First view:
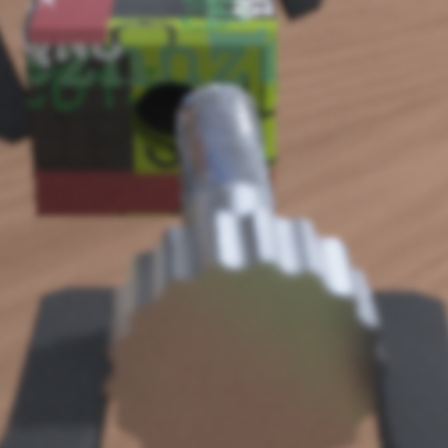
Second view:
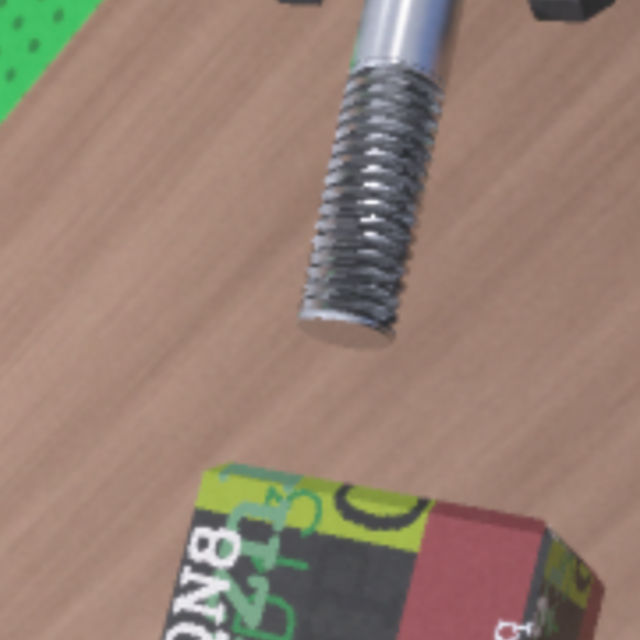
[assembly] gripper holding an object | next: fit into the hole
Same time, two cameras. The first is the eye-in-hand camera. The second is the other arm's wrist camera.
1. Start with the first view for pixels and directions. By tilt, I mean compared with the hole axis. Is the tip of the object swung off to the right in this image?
No.
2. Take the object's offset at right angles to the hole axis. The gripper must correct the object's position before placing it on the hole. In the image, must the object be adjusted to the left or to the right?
To the left
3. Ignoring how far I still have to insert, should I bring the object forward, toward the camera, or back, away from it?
I should bring it back.
